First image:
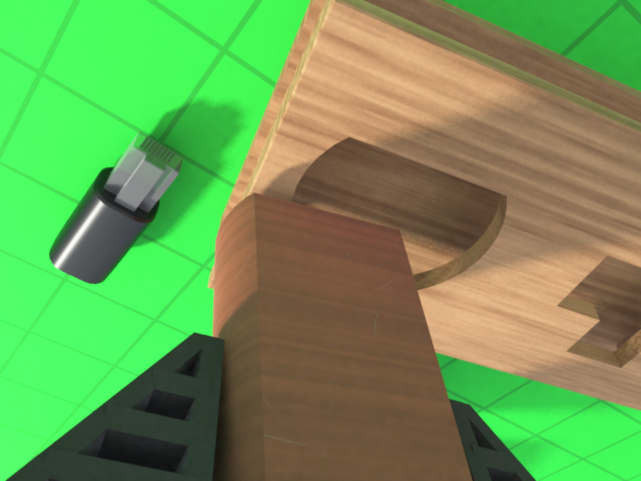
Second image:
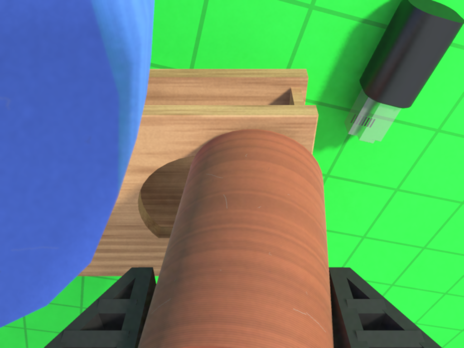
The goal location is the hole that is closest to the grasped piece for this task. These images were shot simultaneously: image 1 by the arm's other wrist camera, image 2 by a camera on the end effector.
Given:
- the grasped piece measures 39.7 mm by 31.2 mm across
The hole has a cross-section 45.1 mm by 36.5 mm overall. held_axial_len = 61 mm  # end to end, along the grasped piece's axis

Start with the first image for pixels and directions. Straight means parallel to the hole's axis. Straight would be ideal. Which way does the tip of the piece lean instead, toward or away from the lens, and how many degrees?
Toward the lens, 3°
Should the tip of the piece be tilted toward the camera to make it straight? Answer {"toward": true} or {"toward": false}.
{"toward": false}
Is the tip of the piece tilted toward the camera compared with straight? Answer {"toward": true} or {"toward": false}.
{"toward": true}
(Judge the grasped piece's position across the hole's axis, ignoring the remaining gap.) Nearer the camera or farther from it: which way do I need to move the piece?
Nearer the camera.
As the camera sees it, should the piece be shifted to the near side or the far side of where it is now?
the near side
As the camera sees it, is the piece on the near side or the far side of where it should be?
the far side
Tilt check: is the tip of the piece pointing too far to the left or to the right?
left
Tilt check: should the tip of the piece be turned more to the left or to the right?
right
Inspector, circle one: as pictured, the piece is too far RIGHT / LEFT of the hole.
Left
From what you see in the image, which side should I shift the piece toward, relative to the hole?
The right
